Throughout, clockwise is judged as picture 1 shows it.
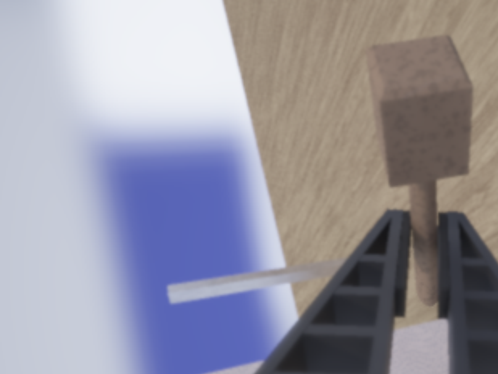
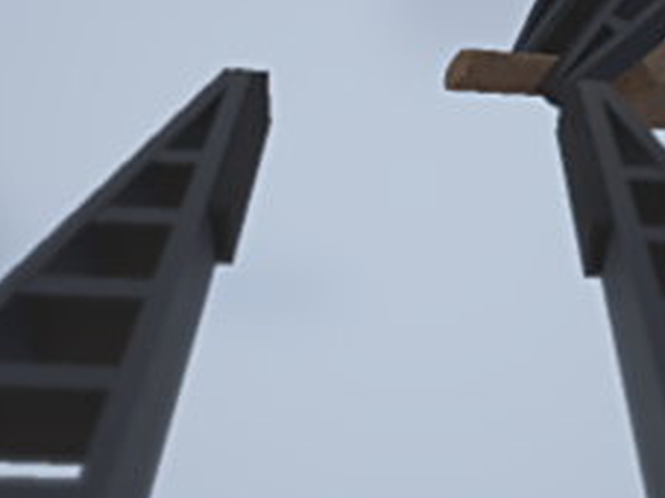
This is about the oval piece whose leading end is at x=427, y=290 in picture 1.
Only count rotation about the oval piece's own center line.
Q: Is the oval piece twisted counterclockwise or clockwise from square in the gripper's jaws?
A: counterclockwise
